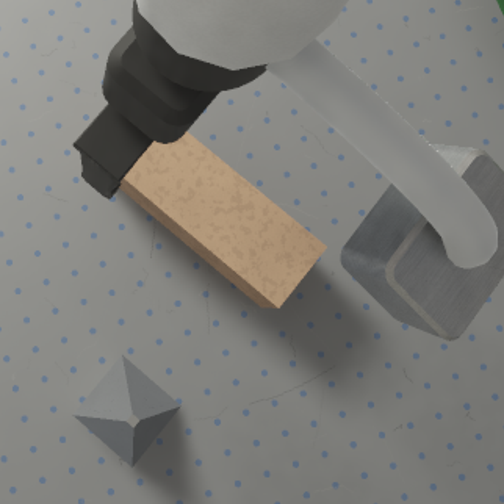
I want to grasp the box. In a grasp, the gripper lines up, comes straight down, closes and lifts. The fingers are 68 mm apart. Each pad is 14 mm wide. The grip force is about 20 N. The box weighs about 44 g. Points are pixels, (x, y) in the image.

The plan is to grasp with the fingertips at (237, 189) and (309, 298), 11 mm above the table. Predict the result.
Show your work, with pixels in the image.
Way in: a finger hits the box at (230, 181).
Answer: A finger hits the box on the way in.
